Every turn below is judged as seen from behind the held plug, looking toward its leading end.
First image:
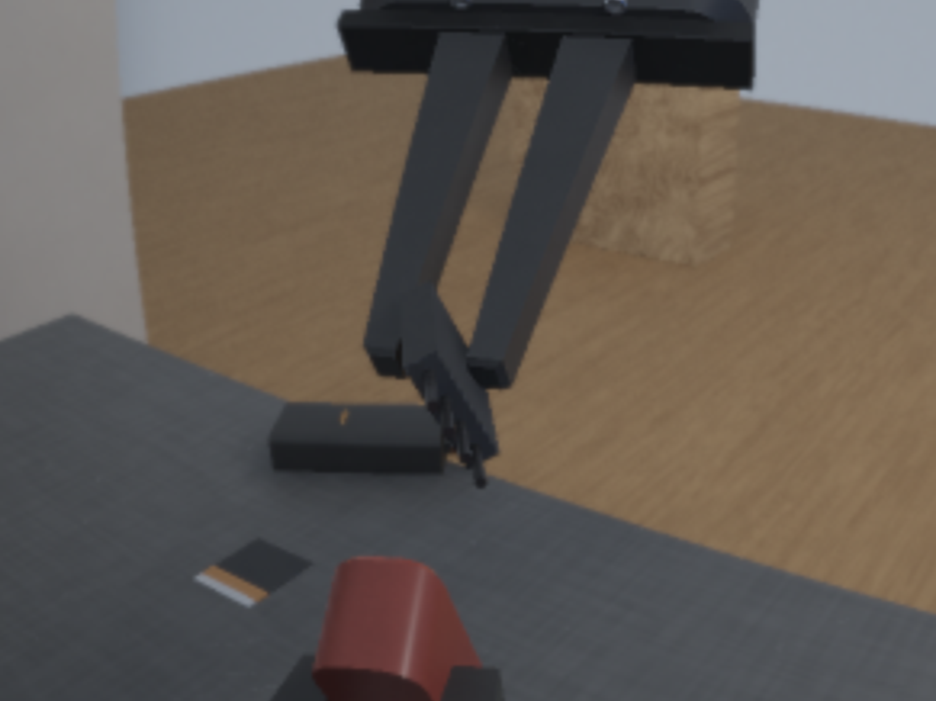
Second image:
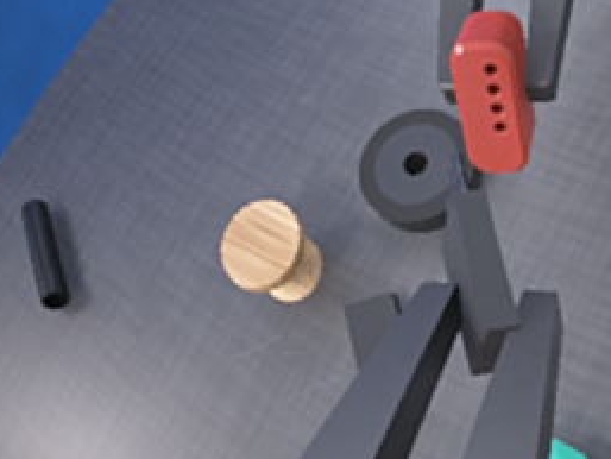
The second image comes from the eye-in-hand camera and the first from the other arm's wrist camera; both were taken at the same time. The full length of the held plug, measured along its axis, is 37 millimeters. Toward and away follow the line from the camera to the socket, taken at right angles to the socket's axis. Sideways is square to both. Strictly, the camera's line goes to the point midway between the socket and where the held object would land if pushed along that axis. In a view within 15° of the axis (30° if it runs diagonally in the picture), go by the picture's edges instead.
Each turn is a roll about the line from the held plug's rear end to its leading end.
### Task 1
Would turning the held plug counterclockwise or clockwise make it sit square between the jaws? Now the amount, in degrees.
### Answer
24° counterclockwise
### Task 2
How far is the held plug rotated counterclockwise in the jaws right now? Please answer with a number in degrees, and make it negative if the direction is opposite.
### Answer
-24
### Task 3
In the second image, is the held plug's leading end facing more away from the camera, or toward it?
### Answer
away
